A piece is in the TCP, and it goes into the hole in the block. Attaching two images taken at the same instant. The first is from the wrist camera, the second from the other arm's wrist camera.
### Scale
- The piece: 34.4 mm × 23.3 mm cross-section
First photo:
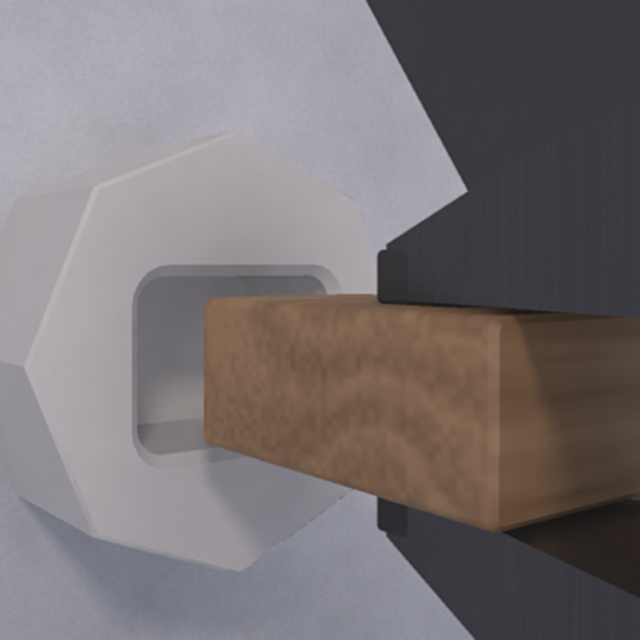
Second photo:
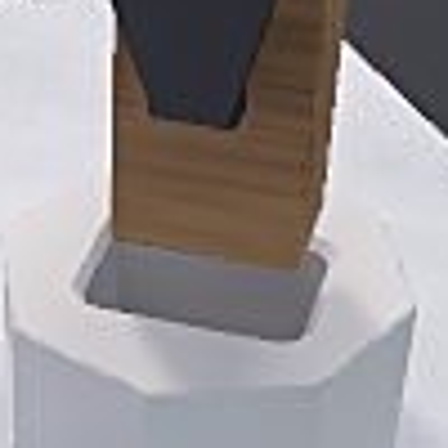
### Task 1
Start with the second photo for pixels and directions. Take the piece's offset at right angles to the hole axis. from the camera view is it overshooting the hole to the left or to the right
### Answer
to the right
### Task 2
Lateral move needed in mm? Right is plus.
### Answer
-1.2 mm
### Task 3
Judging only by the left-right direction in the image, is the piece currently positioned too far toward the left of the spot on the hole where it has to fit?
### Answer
No
